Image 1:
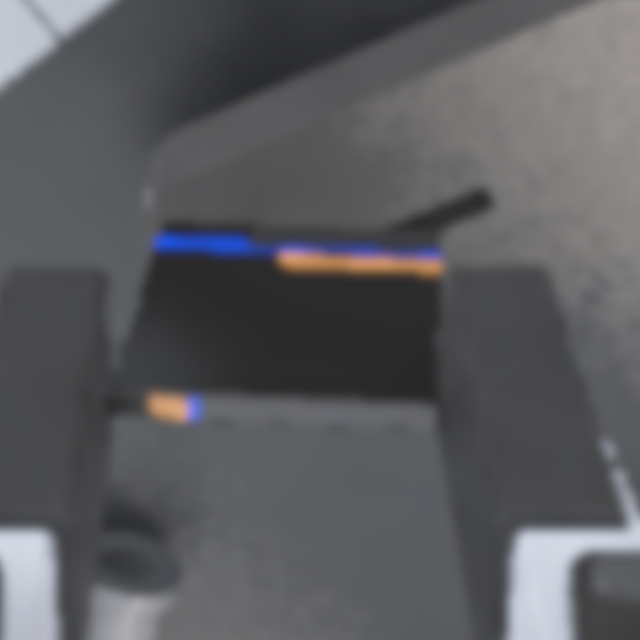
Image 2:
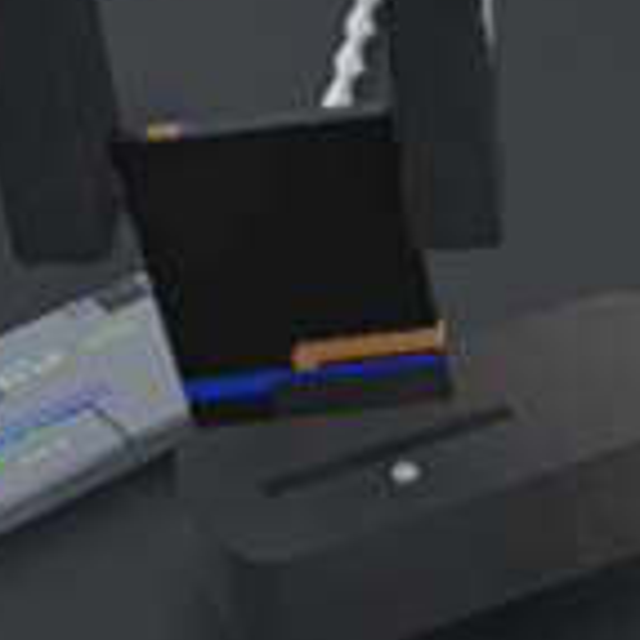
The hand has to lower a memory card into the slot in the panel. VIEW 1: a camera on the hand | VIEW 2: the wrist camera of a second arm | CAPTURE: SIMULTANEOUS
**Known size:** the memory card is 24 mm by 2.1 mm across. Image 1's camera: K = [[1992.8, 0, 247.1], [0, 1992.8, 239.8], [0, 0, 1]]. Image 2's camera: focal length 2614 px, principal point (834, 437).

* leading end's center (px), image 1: (301, 236)
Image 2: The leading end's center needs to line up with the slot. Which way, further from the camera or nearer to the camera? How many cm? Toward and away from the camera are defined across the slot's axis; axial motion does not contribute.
0.3 cm nearer
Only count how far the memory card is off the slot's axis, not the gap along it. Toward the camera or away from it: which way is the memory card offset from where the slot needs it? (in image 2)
Away
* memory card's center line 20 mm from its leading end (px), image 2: (278, 235)
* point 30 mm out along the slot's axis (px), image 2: (352, 181)
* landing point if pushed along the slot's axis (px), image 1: (300, 222)
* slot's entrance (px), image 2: (388, 450)
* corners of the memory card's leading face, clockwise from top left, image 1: (163, 219), (441, 230), (440, 252), (164, 241)
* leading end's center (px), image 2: (325, 409)
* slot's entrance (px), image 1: (363, 249)
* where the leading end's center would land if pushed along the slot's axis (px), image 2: (329, 435)
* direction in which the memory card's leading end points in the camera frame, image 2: [0.08, 0.76, 0.64]
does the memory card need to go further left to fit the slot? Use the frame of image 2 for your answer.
no
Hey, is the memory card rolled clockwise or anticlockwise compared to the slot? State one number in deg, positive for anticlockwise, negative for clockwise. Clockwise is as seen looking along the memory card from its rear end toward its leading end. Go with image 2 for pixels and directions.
-25
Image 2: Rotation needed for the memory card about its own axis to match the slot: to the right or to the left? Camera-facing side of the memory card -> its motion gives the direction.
right
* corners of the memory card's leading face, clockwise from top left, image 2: (197, 417), (454, 387), (454, 401), (194, 431)
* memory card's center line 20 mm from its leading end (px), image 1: (283, 338)
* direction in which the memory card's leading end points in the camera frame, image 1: [0.10, -0.40, 0.91]
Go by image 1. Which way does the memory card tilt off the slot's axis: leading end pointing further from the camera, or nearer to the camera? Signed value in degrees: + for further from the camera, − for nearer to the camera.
0
